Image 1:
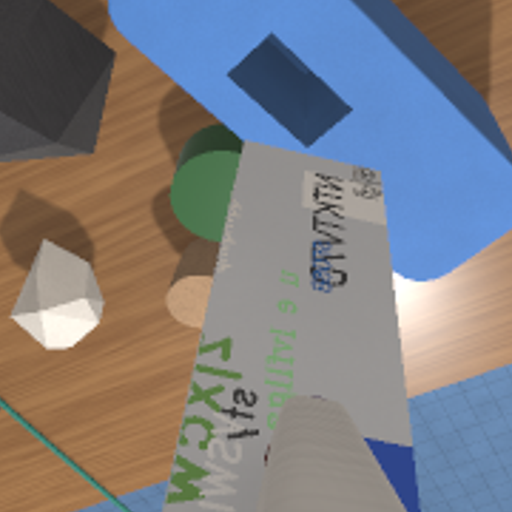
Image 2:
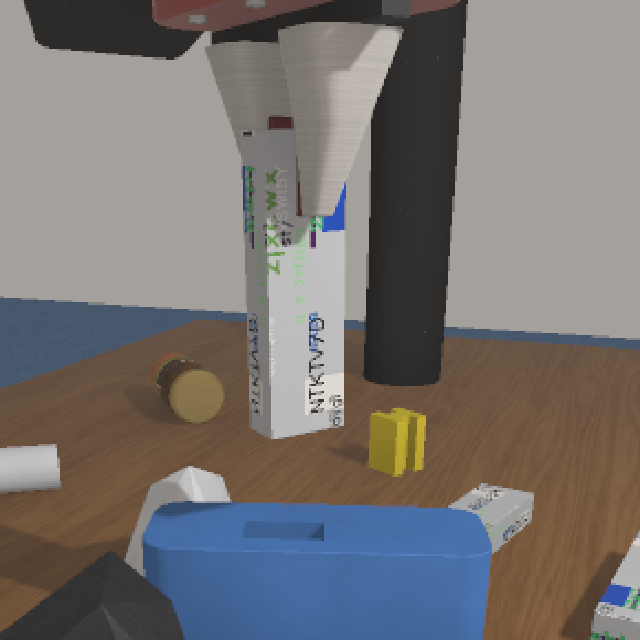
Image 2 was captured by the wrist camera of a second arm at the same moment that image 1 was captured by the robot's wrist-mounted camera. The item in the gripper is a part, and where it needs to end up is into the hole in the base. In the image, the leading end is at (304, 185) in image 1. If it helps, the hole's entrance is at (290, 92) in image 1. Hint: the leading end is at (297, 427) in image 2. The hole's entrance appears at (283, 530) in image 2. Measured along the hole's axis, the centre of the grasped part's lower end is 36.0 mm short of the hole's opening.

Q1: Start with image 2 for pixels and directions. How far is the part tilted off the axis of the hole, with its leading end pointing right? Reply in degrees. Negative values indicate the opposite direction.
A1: 2
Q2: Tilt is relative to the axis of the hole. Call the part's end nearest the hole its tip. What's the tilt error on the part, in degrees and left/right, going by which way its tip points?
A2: 2° right
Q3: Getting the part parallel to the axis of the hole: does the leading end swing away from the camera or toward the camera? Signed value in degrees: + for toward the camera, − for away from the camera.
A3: 2
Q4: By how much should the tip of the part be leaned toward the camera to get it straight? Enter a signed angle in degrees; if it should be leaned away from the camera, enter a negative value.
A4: 2°
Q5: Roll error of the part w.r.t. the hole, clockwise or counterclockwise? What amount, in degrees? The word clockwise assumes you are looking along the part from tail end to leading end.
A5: Counterclockwise, 32 degrees
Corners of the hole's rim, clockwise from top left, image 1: (225, 75), (271, 32), (353, 109), (307, 148)
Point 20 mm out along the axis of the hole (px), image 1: (289, 133)
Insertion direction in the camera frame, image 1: [0.00, -0.44, 0.90]
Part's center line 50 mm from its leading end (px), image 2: (295, 266)
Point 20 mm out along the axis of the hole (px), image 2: (284, 474)
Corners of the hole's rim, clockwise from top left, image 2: (245, 520), (324, 522), (324, 540), (241, 537)
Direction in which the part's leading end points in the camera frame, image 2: [0.03, 0.91, 0.41]
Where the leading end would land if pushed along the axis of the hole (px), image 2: (295, 530)
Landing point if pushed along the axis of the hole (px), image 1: (302, 103)
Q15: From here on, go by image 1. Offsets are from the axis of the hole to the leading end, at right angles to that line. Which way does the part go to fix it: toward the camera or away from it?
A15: Toward the camera, 2.7 mm.
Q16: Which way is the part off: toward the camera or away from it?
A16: Away from the camera, 2.7 mm.
